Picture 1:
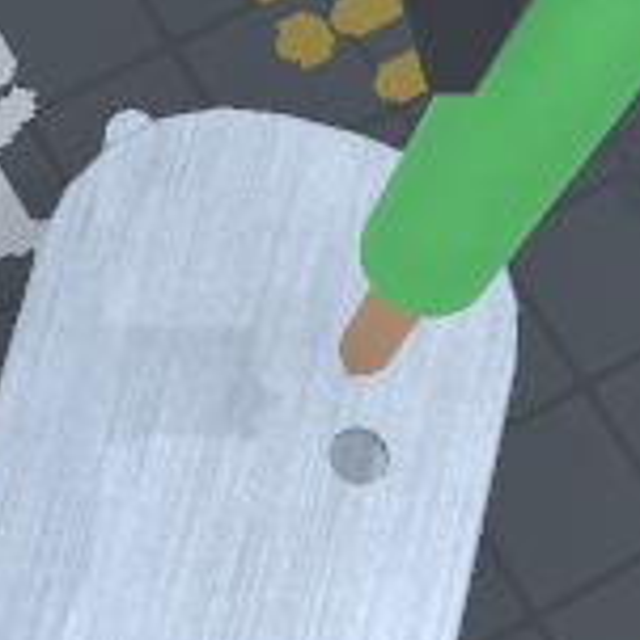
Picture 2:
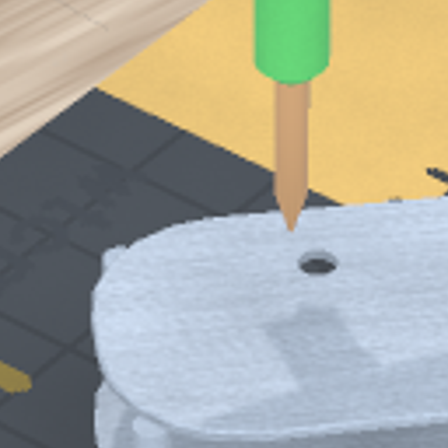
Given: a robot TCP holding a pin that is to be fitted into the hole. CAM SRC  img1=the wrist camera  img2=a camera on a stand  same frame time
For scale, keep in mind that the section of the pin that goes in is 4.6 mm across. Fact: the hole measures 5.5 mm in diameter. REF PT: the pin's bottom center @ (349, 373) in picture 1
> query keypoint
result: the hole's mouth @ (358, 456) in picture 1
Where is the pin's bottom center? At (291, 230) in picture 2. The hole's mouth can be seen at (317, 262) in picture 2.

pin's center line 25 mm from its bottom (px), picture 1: (415, 272)
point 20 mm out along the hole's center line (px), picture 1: (408, 391)
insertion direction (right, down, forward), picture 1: [-0.02, 0.28, 0.96]
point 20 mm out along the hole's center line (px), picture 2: (318, 147)
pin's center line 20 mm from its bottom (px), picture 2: (291, 113)
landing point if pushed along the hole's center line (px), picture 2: (290, 282)
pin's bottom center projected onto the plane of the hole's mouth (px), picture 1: (330, 403)
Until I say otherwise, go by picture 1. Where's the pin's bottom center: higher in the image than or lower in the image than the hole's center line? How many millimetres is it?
5.1 mm higher
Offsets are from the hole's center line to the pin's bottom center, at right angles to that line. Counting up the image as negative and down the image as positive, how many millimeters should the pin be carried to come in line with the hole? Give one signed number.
+5.1 mm
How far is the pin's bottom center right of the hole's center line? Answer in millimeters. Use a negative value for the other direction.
-2.4
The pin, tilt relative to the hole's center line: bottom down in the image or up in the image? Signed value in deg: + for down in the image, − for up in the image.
0
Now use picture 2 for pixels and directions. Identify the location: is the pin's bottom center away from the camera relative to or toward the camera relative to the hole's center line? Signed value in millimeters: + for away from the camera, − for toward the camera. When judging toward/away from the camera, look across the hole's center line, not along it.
-4.2
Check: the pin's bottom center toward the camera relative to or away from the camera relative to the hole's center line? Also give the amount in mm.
4.2 mm toward
